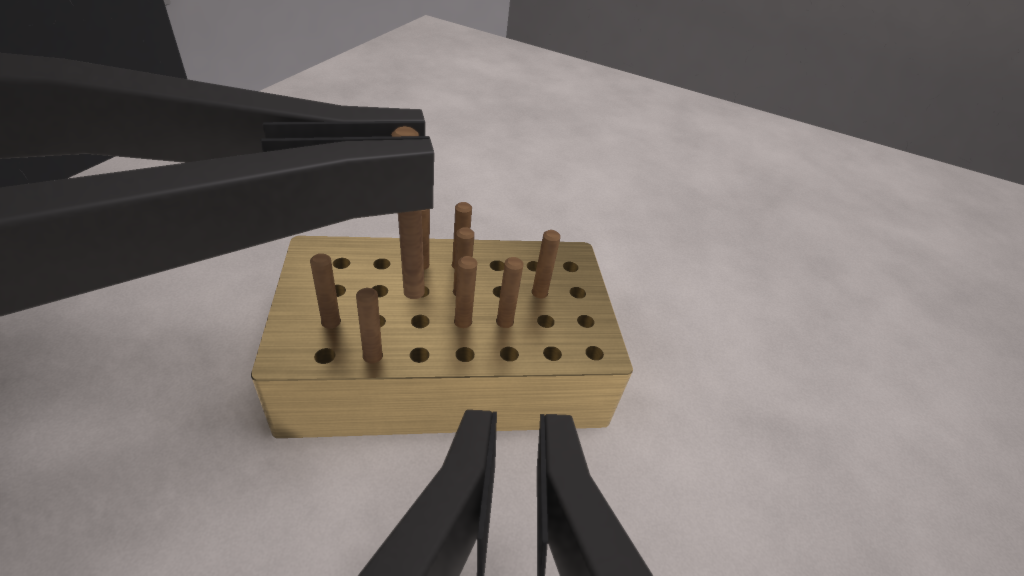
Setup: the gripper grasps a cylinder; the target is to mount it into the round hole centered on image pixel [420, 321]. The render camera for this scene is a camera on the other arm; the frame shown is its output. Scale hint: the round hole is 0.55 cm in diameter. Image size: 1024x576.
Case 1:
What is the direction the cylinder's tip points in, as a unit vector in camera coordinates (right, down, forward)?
[-0.08, 0.73, 0.68]

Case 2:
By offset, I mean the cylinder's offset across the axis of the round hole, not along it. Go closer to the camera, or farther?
Farther.

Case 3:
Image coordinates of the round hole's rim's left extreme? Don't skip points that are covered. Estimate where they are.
(410, 321)

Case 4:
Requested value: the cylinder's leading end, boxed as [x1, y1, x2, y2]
[406, 289, 421, 299]

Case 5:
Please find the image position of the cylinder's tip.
(414, 294)

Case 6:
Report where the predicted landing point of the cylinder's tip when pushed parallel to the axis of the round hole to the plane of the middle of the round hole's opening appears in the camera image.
(414, 350)

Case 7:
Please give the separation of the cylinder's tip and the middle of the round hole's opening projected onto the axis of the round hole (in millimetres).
22.2

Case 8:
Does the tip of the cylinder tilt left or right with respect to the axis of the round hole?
Right

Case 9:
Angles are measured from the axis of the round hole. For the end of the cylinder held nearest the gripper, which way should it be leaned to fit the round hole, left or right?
right

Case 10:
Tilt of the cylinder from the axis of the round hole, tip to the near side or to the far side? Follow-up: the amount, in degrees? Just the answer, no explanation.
1° to the near side
